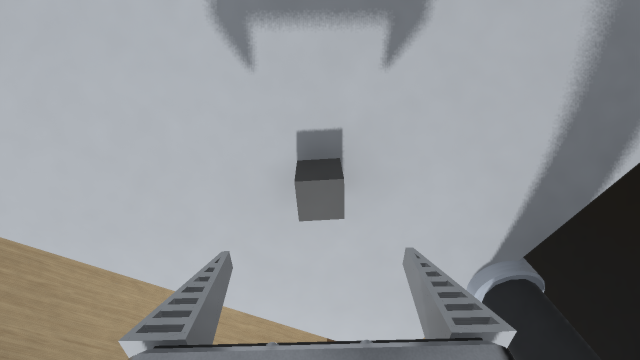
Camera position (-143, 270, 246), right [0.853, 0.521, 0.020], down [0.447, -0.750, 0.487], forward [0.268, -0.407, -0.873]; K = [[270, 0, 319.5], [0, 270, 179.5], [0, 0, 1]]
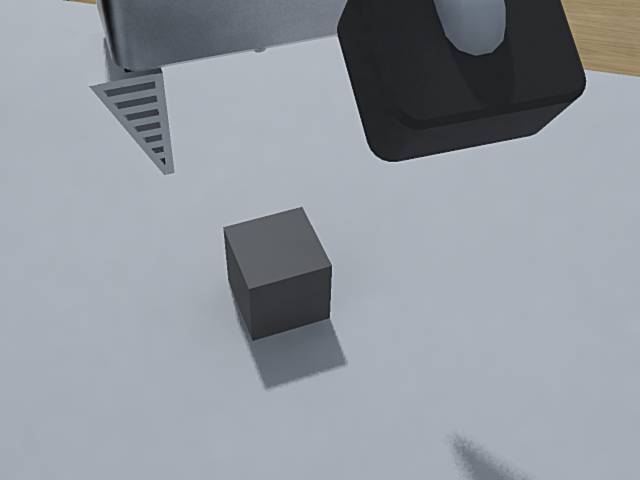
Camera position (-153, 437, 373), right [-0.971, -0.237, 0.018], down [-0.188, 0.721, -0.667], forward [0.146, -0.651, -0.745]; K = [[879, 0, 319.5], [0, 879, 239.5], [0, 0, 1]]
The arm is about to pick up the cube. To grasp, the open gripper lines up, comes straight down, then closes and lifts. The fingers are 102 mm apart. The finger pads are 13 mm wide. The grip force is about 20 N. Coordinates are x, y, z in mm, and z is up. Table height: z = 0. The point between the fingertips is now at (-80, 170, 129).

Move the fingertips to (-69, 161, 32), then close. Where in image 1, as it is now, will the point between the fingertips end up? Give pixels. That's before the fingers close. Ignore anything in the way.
(322, 192)

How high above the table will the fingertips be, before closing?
32 mm

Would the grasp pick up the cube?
Yes

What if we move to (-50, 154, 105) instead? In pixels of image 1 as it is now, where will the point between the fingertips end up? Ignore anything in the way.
(342, 263)

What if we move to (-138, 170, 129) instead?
(225, 217)

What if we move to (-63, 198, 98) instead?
(360, 206)

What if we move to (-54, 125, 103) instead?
(315, 283)
